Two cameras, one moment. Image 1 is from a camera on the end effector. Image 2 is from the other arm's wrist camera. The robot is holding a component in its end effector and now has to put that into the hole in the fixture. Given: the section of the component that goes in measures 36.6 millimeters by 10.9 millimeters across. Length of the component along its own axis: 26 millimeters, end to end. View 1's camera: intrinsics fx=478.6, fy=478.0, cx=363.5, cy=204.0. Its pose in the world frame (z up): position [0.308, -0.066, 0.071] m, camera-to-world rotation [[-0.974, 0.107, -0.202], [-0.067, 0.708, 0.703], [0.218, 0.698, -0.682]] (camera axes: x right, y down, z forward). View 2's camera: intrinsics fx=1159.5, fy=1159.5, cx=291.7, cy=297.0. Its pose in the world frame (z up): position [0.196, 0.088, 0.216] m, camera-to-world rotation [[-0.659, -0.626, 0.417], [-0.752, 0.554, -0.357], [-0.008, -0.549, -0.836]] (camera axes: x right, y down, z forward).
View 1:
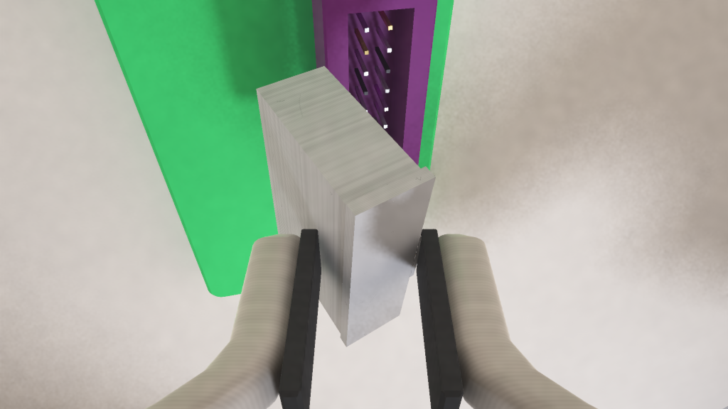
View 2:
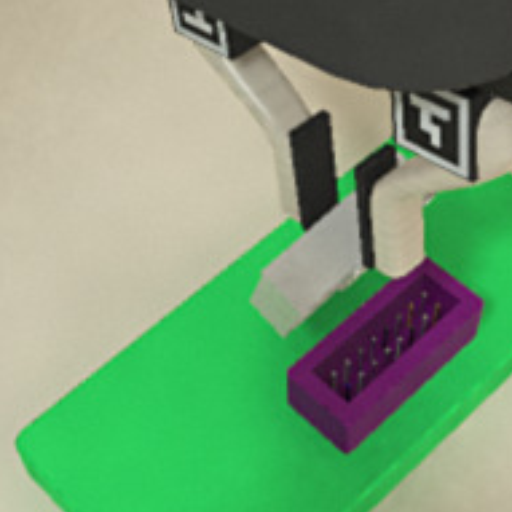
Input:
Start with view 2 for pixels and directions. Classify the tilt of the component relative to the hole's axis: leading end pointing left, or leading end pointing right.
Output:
Left
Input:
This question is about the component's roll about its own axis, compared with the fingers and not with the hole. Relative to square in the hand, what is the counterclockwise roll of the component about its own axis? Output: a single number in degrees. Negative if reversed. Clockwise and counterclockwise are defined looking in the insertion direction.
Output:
-4
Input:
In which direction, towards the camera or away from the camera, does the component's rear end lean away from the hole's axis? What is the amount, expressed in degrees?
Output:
19 degrees towards
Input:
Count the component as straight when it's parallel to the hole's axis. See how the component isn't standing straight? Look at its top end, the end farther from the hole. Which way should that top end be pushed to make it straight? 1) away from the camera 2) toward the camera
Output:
1
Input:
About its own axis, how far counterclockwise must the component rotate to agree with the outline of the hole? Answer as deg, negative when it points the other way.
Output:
0
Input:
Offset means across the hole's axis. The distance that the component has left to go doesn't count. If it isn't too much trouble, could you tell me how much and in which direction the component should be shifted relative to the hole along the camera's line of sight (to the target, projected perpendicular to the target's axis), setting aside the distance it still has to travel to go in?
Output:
9.7 mm toward the camera
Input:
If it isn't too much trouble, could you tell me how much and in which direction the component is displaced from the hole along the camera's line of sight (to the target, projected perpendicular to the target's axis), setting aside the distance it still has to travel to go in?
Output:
9.7 mm away from the camera
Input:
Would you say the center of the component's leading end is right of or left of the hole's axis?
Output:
Left
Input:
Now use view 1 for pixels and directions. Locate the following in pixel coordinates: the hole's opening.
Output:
(378, 105)
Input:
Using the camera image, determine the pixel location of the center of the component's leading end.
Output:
(297, 163)
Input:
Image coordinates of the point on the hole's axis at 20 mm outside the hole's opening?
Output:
(407, 173)
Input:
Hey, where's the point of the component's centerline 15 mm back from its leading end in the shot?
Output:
(342, 223)
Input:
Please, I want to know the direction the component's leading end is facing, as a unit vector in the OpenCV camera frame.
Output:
[-0.54, -0.68, 0.49]
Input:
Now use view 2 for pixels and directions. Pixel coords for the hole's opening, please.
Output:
(387, 335)
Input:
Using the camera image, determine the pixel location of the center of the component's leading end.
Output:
(327, 265)
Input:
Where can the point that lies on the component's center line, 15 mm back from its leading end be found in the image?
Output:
(340, 247)
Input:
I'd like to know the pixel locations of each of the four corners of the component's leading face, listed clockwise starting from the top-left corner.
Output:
(249, 301), (368, 196), (402, 231), (283, 338)
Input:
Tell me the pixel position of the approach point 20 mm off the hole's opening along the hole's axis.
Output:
(393, 285)
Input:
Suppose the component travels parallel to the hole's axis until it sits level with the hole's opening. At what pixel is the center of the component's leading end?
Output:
(326, 294)
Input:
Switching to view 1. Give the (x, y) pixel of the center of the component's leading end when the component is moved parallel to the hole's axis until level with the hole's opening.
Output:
(289, 124)
